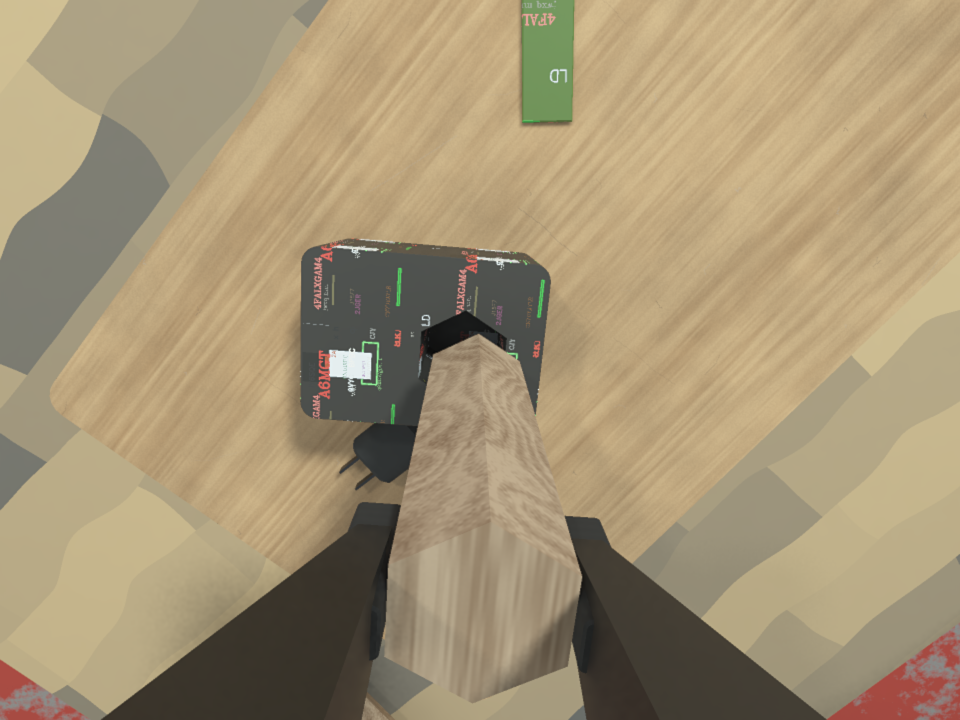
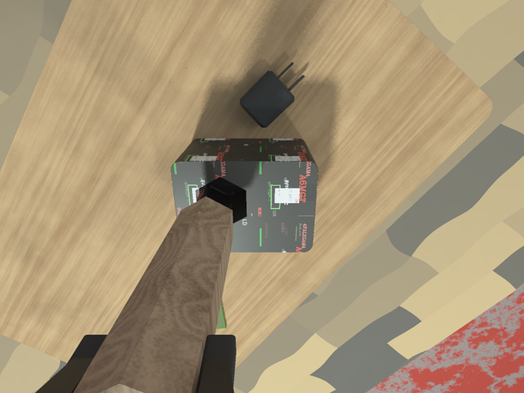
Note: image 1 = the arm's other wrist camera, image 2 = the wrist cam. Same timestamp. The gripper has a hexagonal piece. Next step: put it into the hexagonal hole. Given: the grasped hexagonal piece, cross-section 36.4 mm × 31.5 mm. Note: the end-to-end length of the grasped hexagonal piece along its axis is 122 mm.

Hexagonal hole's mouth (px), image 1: [462, 358]
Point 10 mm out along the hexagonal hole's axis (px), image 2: [219, 209]
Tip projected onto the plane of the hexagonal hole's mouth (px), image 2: [214, 203]
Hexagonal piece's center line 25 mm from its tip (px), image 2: [200, 243]

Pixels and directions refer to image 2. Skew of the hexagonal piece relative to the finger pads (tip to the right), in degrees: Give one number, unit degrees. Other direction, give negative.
+0.4
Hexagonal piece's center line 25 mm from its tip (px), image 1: [475, 406]
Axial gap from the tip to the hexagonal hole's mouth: 30 mm

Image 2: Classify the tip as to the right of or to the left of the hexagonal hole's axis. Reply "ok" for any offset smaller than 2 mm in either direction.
Left
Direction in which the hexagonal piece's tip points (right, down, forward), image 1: [-0.02, -0.29, 0.96]
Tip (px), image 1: [474, 381]
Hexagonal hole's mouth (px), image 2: [221, 203]

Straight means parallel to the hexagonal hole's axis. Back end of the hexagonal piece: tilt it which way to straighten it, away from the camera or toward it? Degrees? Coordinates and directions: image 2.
Away from the camera, 1.7°

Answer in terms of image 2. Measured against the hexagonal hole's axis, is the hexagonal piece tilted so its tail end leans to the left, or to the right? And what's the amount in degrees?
0.9° left

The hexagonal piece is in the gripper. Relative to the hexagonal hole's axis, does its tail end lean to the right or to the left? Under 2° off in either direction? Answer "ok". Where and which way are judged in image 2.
ok
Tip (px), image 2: [207, 223]
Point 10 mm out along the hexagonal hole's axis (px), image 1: [461, 364]
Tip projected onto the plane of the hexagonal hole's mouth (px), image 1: [474, 360]

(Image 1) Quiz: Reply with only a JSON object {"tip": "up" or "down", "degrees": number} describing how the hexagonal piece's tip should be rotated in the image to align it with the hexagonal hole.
{"tip": "down", "degrees": 1.9}

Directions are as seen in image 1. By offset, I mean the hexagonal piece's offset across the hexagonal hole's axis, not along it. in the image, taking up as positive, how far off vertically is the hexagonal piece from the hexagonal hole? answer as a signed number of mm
-1 mm

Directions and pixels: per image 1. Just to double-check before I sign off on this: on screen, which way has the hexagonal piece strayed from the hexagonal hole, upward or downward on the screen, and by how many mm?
Downward, 1 mm
